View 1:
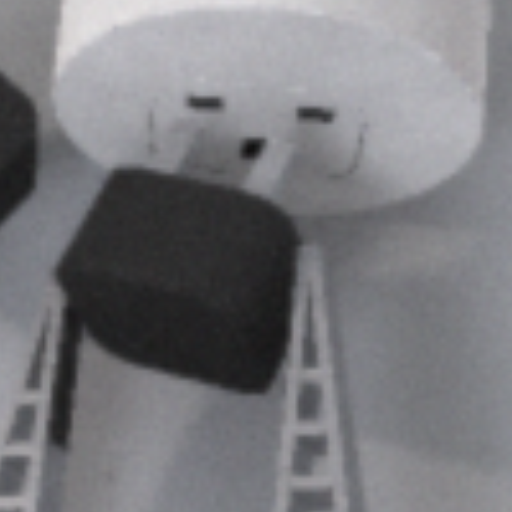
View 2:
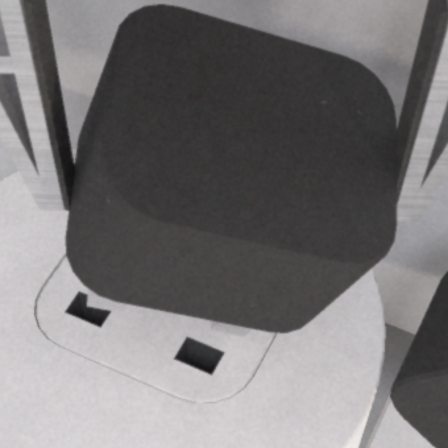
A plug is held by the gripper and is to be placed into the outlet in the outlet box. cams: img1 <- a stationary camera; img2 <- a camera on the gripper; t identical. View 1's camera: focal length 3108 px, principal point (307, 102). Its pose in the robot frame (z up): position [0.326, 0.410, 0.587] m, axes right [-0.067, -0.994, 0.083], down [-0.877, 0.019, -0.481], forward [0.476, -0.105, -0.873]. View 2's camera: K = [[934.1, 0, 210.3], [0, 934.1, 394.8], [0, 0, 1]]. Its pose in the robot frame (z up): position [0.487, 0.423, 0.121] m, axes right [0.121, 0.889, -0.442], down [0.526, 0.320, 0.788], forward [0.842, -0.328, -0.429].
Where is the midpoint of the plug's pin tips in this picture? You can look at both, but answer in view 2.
(171, 263)
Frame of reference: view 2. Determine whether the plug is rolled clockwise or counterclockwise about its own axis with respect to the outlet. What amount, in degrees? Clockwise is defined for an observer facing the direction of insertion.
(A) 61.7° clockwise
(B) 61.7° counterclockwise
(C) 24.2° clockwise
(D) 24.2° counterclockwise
D
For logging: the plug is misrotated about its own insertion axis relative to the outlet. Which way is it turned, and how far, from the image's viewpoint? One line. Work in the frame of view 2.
counterclockwise 24.2 degrees
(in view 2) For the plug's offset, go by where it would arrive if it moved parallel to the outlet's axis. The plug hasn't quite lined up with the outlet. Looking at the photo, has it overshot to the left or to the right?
It has overshot to the right.
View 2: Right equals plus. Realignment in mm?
-1 mm
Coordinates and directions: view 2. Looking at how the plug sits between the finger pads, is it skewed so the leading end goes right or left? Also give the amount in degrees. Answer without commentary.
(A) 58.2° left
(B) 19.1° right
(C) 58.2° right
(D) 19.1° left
D
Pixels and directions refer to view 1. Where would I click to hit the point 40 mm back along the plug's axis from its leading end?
(164, 324)
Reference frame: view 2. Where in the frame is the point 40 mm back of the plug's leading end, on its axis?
(255, 140)
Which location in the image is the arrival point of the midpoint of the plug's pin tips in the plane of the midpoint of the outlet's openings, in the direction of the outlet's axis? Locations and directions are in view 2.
(173, 284)
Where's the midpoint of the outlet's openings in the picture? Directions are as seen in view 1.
(257, 131)
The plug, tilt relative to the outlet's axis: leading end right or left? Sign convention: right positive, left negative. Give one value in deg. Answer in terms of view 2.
-18.2
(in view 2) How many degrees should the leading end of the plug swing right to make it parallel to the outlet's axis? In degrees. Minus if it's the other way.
+18.2
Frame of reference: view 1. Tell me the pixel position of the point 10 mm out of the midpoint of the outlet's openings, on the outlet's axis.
(253, 175)
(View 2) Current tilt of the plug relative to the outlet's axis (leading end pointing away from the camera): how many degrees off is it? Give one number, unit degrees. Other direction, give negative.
+11.8
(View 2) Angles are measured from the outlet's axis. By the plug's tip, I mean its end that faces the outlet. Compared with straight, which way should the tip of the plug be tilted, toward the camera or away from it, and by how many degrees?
Toward the camera, 11.8°
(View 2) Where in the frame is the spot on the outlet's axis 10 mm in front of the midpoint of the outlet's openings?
(166, 258)
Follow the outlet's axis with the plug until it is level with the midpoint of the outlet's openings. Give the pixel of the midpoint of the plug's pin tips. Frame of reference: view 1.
(256, 136)
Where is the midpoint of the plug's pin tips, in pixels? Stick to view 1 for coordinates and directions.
(254, 164)
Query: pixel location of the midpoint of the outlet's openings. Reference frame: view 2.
(168, 292)
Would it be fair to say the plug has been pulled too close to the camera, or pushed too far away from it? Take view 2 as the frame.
pushed
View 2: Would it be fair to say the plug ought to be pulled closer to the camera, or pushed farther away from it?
pulled
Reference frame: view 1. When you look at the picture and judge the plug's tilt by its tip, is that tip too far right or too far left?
The tip is too far right.
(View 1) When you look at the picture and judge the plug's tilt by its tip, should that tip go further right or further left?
The tip should go further left.
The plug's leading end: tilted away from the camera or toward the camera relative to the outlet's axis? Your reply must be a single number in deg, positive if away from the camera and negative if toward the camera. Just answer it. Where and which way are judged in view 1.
+1.2
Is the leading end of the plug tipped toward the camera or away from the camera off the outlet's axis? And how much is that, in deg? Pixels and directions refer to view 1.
Away, 1.2°
